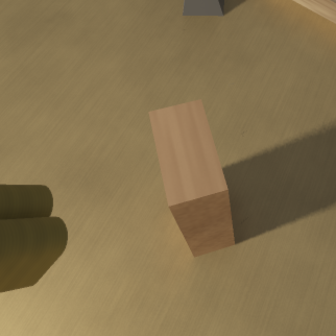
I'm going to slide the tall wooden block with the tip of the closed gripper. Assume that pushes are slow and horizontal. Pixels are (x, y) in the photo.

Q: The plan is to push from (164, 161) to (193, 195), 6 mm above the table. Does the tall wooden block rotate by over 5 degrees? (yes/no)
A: no
